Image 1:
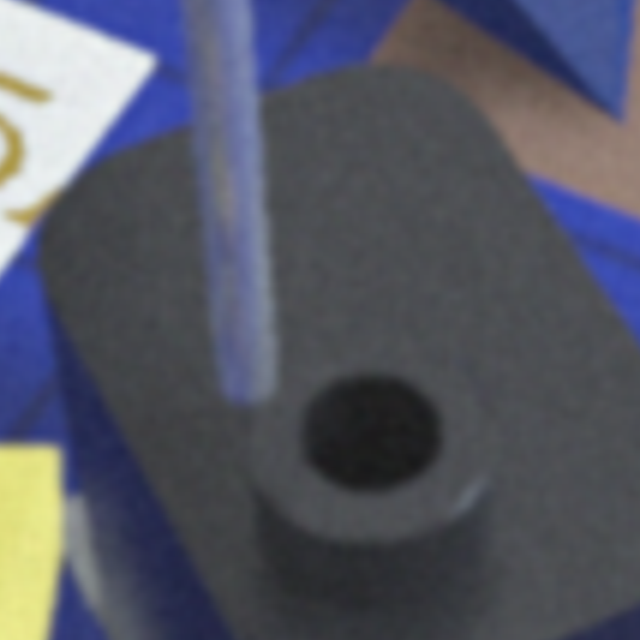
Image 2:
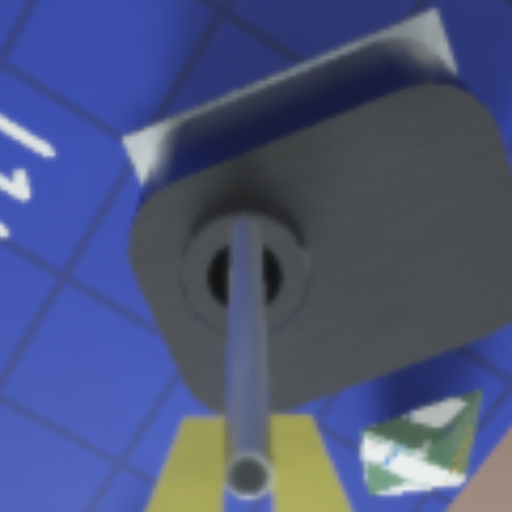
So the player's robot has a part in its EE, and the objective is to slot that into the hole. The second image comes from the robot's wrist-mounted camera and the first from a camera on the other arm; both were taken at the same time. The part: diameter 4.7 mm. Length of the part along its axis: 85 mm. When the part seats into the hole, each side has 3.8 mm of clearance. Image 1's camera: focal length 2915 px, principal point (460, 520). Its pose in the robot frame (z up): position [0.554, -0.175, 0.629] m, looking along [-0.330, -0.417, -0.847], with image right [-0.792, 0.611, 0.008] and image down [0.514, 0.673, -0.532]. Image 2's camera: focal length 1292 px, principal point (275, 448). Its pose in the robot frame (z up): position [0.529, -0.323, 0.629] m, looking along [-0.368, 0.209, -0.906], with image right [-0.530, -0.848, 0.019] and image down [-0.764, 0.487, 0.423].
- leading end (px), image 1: (247, 380)
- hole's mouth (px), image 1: (370, 432)
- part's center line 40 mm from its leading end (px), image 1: (219, 53)
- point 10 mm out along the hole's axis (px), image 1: (368, 364)
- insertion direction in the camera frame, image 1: [-0.01, 0.53, 0.85]
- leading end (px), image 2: (245, 232)
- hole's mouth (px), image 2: (245, 277)
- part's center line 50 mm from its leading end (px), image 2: (246, 346)
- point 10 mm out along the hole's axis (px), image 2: (244, 296)
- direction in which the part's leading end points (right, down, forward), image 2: [-0.02, -0.43, 0.90]
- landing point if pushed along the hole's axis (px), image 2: (245, 217)
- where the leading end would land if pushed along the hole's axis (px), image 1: (253, 439)

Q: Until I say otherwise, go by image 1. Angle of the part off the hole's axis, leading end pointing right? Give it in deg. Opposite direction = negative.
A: 0

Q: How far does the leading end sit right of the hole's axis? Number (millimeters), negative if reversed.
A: -10

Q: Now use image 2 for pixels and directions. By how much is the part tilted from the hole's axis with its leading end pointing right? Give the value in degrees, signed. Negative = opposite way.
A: 0
